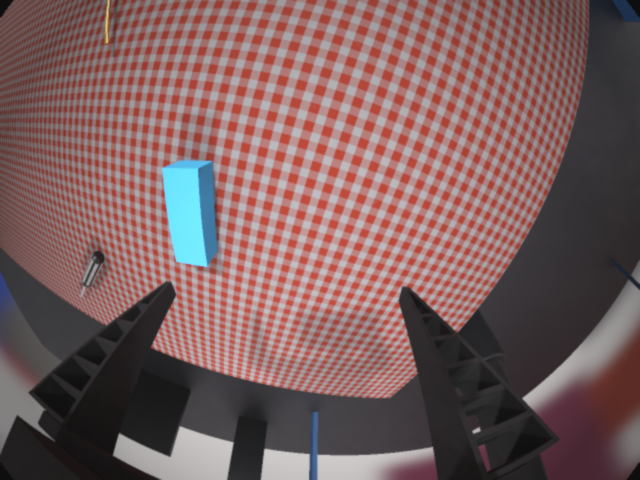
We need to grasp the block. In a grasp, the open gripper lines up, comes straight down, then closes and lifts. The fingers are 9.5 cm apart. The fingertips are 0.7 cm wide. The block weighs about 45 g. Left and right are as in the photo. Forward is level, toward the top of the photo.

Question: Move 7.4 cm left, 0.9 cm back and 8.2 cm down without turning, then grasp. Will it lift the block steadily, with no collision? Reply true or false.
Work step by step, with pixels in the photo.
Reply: Open fingertips: [153, 226] and [260, 224]
Their height above the table: 1.1 cm
Way in: clear.
The fingers overlap it by 1.3 cm from their tips.
Width at the pads: 2.7 cm
Once gripped, the pads press on it head-on.
Weight: about 45 g
Center of mass: [191, 213], 1.0 cm horizontally from the middle of where it's gripped
The pads can hold that.
Answer: true
